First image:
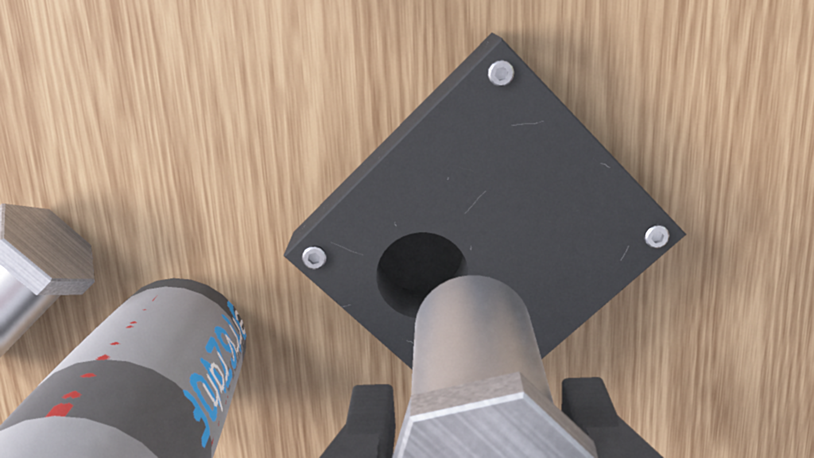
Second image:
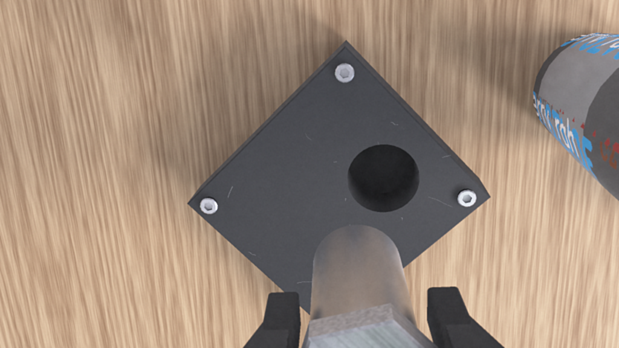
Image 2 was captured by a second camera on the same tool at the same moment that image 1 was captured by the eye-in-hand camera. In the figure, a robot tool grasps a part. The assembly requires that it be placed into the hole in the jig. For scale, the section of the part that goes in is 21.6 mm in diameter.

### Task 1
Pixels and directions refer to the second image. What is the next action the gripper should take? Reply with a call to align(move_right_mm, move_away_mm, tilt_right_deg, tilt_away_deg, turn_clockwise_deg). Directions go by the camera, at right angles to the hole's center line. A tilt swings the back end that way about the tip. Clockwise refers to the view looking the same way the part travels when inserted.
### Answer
align(8.7, -6.5, -2, 0, 0)
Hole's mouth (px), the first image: (422, 276)
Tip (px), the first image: (472, 328)
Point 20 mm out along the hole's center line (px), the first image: (425, 309)
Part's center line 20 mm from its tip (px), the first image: (478, 382)
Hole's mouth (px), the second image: (383, 178)
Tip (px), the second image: (356, 264)
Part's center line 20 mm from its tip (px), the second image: (360, 307)
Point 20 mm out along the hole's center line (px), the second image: (386, 201)
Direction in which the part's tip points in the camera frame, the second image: [0.04, -0.31, 0.95]
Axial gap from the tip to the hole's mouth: 45.2 mm
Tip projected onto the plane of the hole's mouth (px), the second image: (356, 199)
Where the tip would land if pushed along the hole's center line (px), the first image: (455, 248)
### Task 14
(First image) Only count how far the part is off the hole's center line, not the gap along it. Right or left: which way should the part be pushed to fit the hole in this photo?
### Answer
It should be pushed to the left.
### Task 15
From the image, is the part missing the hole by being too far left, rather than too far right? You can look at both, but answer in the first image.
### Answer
No
